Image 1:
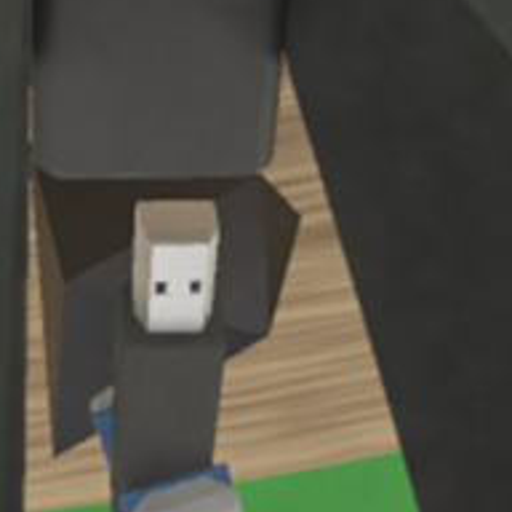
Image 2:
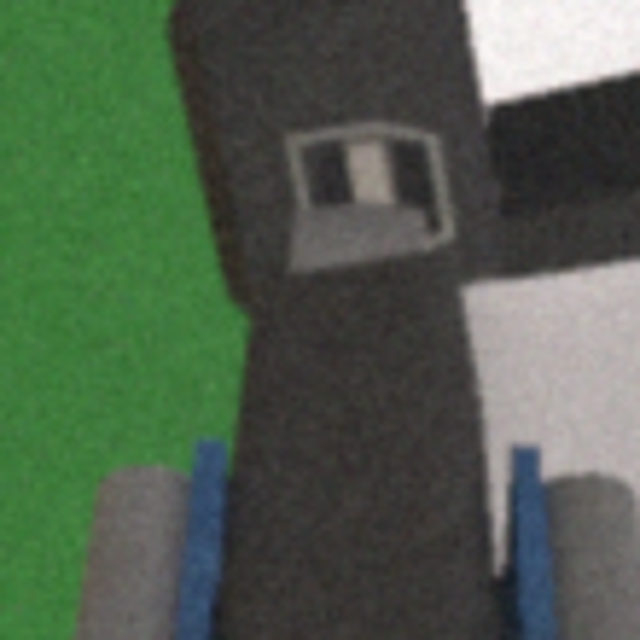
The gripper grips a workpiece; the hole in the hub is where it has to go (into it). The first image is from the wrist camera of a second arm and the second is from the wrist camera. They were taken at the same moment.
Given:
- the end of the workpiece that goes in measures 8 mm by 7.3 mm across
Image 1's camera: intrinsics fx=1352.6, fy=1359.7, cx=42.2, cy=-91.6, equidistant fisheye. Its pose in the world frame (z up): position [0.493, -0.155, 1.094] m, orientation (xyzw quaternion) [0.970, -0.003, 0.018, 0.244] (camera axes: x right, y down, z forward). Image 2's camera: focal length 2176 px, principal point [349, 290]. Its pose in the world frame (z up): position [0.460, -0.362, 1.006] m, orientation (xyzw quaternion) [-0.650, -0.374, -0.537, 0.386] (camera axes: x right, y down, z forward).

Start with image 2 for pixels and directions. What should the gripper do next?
It's lined up and straight, so slide it straight in.
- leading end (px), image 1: [178, 221]
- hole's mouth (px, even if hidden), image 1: [182, 144]
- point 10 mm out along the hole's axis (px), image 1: [177, 225]
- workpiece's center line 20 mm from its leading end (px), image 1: [167, 363]
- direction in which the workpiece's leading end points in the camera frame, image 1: [0.00, -0.91, -0.42]
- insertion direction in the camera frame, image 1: [0.00, -0.91, -0.42]
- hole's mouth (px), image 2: [373, 197]
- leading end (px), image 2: [368, 262]
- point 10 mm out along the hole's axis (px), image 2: [373, 262]
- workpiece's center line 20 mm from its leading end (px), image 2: [367, 423]
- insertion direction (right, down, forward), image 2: [0.01, -0.42, 0.91]
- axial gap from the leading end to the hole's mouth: 10 mm
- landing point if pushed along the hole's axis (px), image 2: [369, 200]
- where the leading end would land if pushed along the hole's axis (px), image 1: [183, 143]
